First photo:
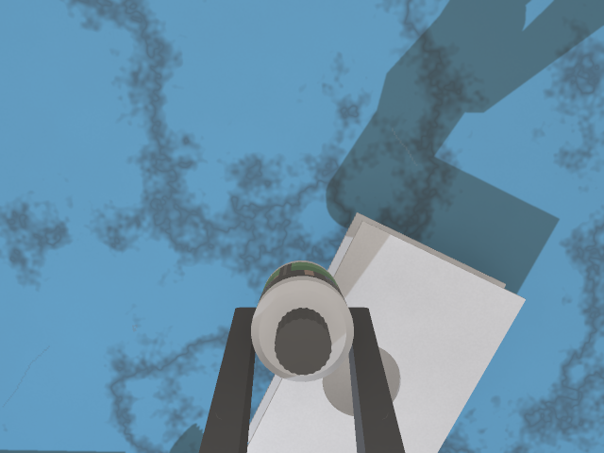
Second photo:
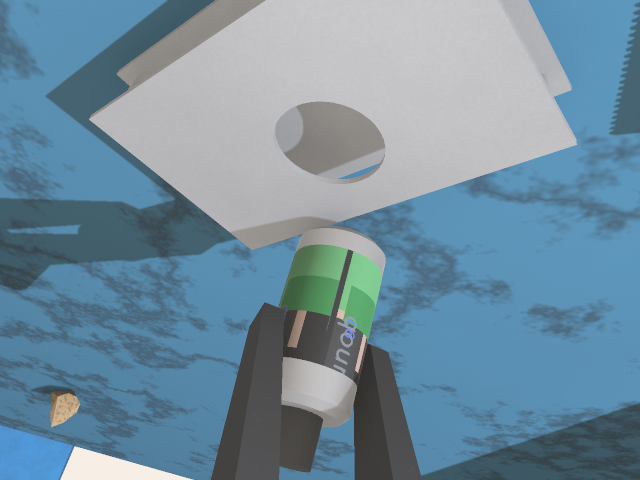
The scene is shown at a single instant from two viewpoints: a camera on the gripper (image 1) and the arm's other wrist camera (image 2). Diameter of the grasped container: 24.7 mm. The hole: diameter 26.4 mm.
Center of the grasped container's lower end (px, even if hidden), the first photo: (301, 297)
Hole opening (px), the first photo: (361, 380)
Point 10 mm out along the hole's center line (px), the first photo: (365, 395)
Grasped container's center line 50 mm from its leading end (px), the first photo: (302, 336)
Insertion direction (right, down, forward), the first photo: [0.00, -0.17, 0.98]
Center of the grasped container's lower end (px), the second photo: (343, 245)
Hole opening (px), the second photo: (328, 146)
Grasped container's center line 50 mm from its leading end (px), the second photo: (295, 424)
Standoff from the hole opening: 0.3 cm
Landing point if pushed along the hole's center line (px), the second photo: (345, 238)
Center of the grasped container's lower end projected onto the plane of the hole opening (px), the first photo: (301, 295)
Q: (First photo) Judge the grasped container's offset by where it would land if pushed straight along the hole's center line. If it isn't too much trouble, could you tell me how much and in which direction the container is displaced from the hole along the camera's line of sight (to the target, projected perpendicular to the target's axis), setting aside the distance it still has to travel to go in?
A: 32 mm toward the camera
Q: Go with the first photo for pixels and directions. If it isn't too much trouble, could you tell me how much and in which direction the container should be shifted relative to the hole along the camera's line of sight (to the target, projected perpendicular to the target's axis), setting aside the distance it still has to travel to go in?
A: 32 mm away from the camera
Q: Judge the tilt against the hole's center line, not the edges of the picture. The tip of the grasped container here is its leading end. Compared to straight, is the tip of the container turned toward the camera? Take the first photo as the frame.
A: No
